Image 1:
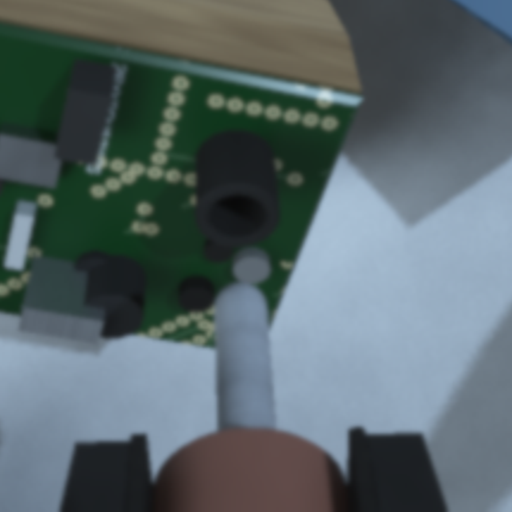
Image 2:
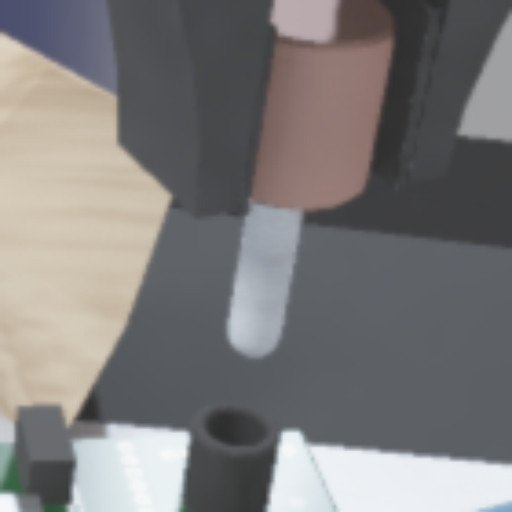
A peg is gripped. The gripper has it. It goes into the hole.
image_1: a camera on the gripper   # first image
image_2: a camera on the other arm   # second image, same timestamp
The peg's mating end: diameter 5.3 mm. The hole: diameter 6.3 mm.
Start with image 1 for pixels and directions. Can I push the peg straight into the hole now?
Yes. It's lined up and straight, so guide it straight in.
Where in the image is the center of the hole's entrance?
(237, 218)
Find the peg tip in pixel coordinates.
(239, 289)
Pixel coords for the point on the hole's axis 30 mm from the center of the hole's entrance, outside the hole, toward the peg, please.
(250, 480)
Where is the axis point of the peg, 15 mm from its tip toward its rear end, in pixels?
(246, 424)
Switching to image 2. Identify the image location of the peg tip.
(250, 352)
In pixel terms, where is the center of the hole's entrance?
(236, 426)
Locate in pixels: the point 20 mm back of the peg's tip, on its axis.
(280, 175)
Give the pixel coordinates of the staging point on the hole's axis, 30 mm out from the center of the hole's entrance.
(279, 169)
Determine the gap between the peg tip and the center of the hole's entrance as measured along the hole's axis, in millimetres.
10
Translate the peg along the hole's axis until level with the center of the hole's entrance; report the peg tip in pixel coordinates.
(238, 429)
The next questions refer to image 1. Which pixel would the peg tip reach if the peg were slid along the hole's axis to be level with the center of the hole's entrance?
(236, 221)
